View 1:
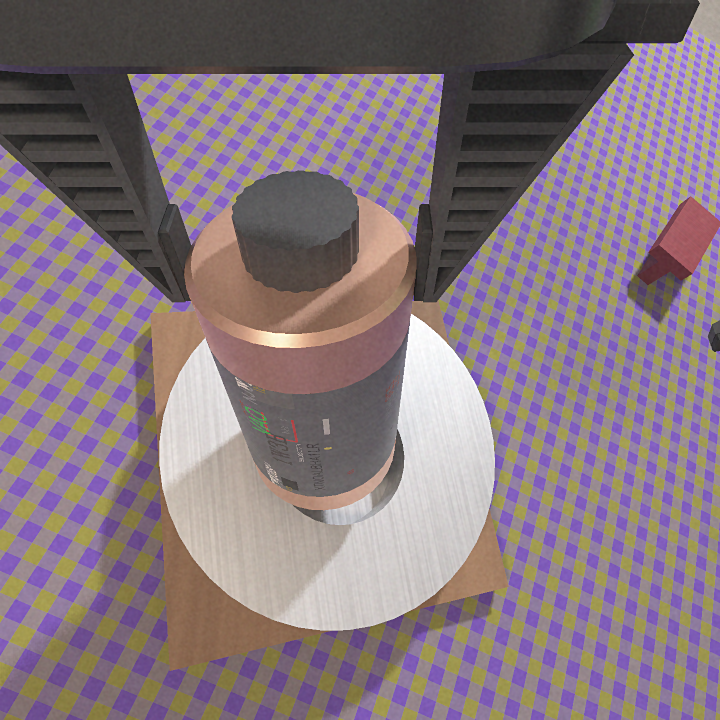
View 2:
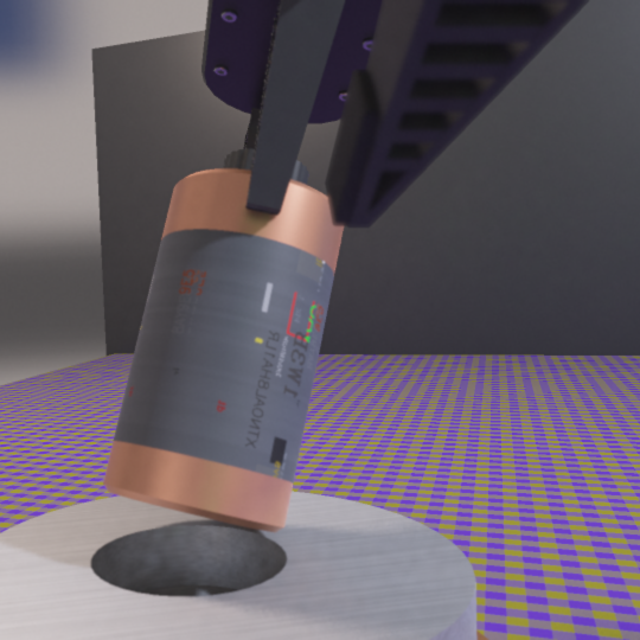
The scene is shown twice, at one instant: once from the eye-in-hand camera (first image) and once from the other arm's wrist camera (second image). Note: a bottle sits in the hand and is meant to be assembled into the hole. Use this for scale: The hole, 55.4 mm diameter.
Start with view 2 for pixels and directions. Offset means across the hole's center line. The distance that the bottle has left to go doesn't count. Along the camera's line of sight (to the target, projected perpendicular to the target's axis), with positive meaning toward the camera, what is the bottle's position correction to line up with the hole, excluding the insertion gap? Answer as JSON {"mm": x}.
{"mm": 9}
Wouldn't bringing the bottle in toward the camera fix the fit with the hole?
Yes
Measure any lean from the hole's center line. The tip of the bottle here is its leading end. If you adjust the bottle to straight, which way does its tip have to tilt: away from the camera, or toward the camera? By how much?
Away from the camera, 16 degrees
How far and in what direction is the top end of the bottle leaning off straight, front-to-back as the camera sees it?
16° away from the camera
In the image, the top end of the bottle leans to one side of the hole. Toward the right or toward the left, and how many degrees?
Toward the right, 15°
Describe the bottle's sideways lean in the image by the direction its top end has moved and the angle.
Right, 15°
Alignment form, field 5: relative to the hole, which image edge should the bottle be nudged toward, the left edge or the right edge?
Left edge
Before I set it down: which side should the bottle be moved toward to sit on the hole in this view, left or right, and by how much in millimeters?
Left, 1 millimeter
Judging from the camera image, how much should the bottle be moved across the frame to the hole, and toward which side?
1 mm toward the left
